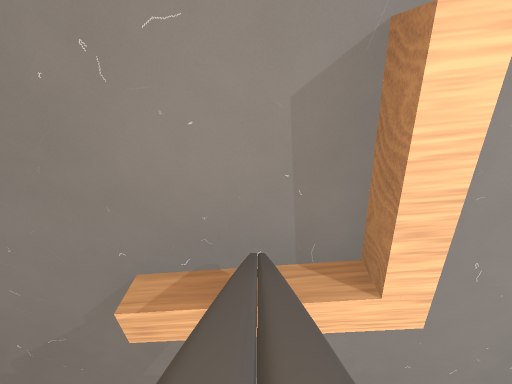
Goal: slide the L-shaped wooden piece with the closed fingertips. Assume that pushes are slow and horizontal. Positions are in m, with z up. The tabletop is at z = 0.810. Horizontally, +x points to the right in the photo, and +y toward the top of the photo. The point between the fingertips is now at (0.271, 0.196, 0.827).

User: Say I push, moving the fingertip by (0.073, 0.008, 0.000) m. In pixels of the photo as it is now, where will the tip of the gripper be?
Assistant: (419, 251)

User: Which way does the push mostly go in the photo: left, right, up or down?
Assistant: right

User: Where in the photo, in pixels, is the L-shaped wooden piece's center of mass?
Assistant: (320, 255)

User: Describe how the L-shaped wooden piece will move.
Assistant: It slides along with almost no turn.

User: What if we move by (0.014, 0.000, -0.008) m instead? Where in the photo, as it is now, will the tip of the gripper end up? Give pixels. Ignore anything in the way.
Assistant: (285, 253)

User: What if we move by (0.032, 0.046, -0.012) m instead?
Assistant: (333, 162)

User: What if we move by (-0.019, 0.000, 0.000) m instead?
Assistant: (216, 263)

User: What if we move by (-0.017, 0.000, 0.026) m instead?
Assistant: (211, 312)

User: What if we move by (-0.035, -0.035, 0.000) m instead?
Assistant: (191, 313)
